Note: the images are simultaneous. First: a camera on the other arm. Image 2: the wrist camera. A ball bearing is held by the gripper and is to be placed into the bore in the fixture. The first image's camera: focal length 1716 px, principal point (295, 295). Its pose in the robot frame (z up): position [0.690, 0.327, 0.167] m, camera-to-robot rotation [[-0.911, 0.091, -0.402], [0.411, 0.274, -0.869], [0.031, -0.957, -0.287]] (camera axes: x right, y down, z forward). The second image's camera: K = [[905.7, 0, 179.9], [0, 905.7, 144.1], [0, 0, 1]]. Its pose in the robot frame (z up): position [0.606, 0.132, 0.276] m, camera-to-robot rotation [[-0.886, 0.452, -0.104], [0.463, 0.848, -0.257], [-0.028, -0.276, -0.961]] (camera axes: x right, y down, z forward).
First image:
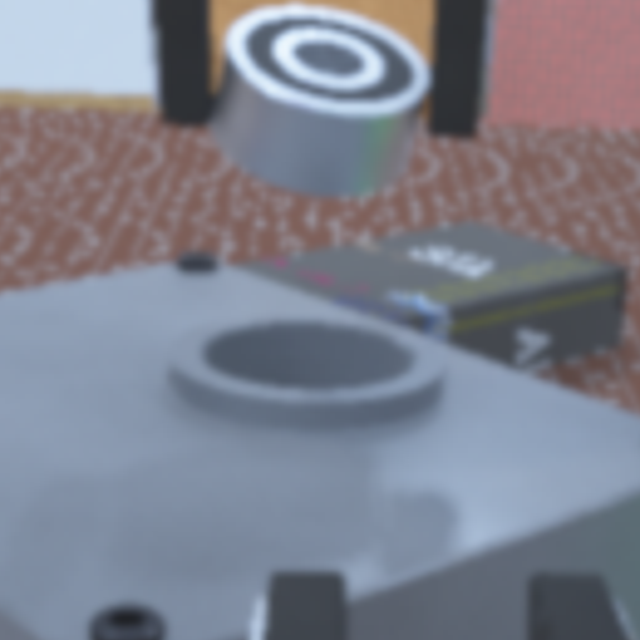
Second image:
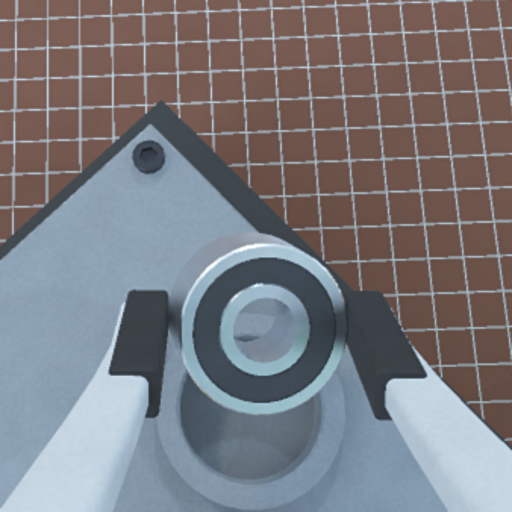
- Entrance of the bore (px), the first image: (308, 353)
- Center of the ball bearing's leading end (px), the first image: (310, 140)
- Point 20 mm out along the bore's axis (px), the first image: (313, 202)
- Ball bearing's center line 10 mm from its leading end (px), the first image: (324, 76)
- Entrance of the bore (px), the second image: (250, 408)
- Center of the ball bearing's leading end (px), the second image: (246, 311)
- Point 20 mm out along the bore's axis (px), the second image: (255, 409)
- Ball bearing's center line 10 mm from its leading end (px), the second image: (261, 326)
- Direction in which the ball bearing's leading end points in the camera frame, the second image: [-0.15, -0.05, 0.99]
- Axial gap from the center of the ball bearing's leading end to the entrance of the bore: 24.7 mm
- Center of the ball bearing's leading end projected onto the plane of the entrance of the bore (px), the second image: (241, 323)
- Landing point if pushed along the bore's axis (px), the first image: (304, 316)
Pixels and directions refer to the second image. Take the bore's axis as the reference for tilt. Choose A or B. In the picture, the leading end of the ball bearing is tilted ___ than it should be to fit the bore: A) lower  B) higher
B
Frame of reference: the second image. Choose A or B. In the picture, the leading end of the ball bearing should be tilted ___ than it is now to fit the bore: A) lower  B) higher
A
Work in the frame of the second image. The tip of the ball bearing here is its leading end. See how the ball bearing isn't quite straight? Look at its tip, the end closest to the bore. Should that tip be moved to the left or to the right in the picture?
Right
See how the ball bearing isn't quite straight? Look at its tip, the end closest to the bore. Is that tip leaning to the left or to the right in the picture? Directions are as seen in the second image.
Left
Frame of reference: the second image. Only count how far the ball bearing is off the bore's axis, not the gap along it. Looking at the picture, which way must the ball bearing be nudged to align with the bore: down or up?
Down
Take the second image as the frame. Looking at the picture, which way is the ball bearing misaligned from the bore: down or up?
Up
